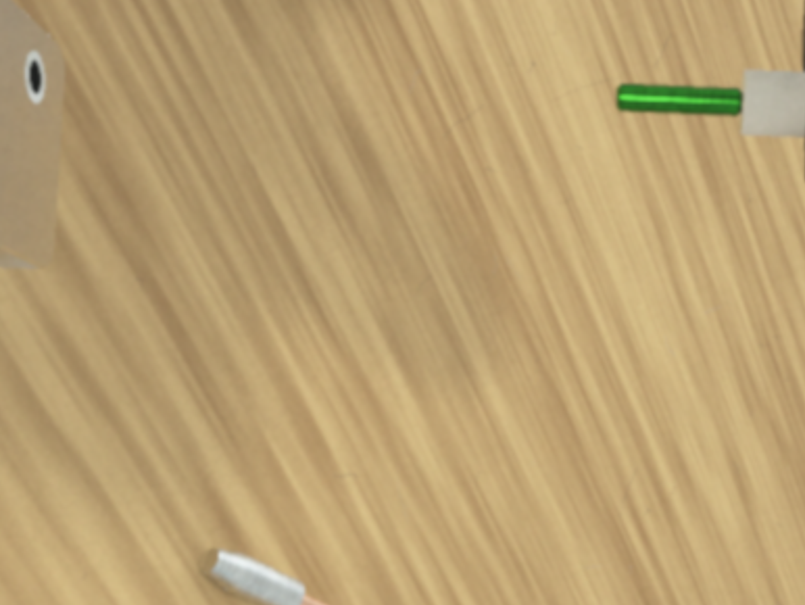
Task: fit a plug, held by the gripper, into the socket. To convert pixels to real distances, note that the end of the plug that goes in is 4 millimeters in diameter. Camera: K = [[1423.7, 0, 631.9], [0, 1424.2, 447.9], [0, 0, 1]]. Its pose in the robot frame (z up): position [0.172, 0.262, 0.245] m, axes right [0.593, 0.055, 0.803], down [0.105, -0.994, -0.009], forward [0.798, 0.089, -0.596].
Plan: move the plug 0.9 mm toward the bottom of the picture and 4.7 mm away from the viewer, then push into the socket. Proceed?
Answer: Not yet. That move goes the wrong way. Tilt the plug's back end 2 deg away from the viewer, pivoting on its tip. Shift the plug 0.9 mm toward the bottom of the picture and 4.7 mm toward the viewer. Then push it straight in.
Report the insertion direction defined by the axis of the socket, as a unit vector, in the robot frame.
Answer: [-0.63, -0.02, -0.77]
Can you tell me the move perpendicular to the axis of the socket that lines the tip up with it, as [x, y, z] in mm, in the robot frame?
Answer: [-3.2, -2.4, 2.7]
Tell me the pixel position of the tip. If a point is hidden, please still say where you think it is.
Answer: (616, 97)
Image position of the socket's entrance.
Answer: (35, 77)
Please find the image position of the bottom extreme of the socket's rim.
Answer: (35, 94)
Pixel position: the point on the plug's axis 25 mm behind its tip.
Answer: (791, 104)
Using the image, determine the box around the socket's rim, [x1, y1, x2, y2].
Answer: [28, 59, 41, 94]
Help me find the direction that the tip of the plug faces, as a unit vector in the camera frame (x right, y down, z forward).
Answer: [-1.00, -0.04, -0.01]
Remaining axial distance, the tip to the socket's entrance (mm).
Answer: 80.0 mm
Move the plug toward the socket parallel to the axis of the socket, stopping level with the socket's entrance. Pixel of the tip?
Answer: (47, 70)
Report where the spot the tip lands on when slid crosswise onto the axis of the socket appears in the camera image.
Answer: (617, 104)
